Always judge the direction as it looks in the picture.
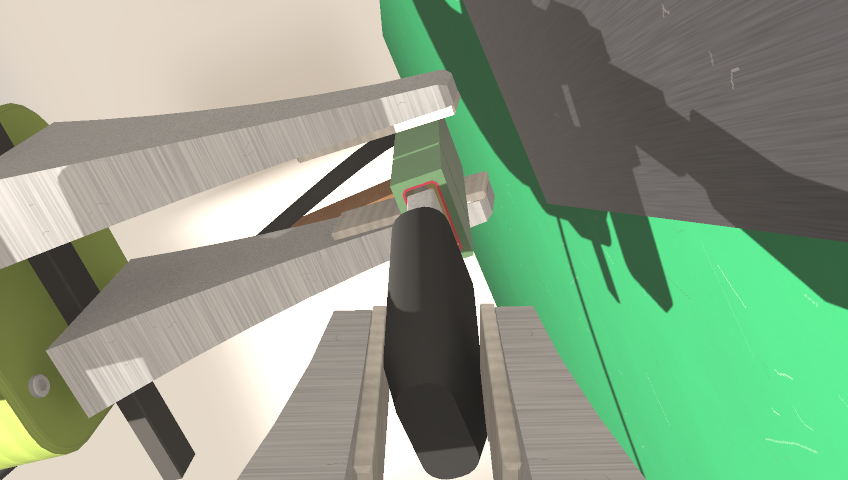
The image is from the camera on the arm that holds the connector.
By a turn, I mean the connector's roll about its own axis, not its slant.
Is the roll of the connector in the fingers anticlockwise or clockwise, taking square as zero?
Anticlockwise
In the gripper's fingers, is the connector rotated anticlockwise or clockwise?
Anticlockwise
